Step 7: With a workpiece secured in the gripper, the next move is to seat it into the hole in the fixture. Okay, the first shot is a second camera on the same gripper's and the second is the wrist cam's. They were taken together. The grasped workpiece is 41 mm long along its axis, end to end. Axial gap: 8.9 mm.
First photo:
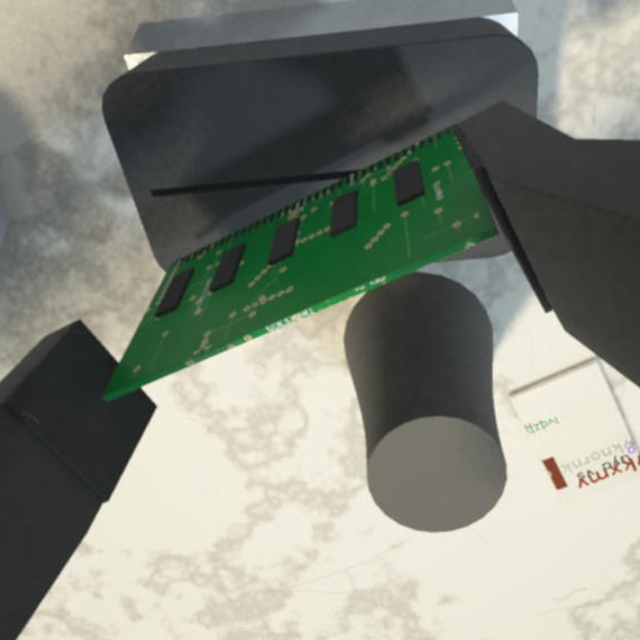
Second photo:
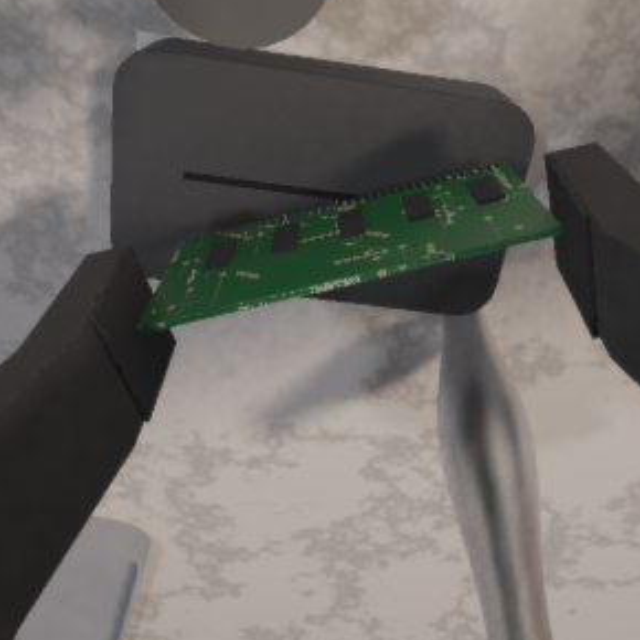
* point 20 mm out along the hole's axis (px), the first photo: (296, 219)

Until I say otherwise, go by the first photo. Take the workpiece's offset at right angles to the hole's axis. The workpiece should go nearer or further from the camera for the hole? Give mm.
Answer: Nearer, 1.1 mm.

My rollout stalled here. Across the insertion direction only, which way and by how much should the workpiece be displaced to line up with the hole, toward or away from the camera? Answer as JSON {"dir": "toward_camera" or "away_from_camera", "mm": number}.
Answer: {"dir": "toward_camera", "mm": 1.1}
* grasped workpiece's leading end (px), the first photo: (304, 200)
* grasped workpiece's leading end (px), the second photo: (340, 204)
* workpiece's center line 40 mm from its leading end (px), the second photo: (346, 279)
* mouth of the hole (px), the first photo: (305, 178)

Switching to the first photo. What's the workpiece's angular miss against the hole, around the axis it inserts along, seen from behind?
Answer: 22.5 degrees counterclockwise
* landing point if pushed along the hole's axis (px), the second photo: (340, 191)
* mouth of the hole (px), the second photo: (341, 196)
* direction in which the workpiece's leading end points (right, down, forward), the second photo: [-0.03, -0.36, 0.93]
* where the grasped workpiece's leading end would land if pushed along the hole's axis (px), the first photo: (308, 183)
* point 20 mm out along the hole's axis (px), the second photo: (343, 229)

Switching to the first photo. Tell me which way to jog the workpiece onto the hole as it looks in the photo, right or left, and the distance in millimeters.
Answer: Left, 1.0 millimeters

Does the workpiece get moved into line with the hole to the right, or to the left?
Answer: left

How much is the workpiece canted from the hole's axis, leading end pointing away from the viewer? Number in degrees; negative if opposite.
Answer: -1.9

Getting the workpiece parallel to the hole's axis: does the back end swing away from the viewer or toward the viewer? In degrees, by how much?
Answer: toward, 1.9°
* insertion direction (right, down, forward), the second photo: [-0.02, -0.39, 0.92]
